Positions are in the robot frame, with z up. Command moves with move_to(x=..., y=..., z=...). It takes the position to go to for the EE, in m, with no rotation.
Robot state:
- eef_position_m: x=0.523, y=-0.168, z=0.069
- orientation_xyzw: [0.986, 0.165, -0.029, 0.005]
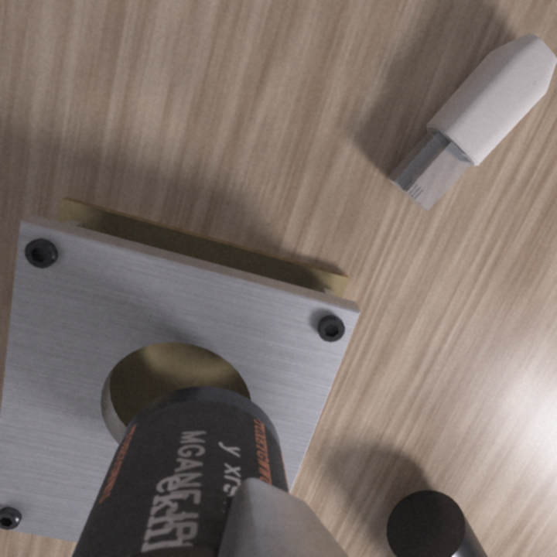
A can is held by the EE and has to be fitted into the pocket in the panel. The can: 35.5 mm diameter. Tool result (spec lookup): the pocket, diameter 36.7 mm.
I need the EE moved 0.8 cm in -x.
move_to(x=0.515, y=-0.168, z=0.069)
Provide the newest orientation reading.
[0.986, 0.165, -0.029, 0.005]
